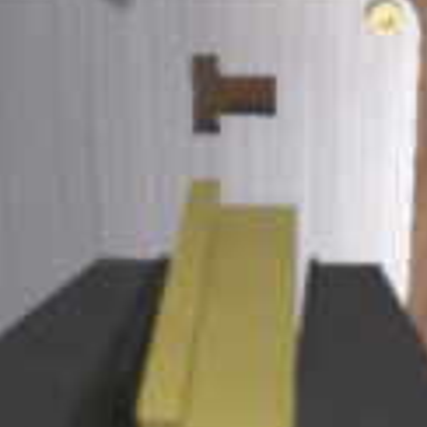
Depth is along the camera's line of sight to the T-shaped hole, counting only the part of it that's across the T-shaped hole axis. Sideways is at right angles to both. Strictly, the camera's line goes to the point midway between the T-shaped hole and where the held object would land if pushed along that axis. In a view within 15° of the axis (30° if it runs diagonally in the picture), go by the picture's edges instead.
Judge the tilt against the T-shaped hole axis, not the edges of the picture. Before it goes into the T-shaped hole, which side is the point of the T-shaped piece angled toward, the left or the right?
It's angled toward the left.
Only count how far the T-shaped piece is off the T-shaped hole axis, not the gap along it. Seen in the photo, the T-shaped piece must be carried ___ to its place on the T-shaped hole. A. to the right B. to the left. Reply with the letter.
B
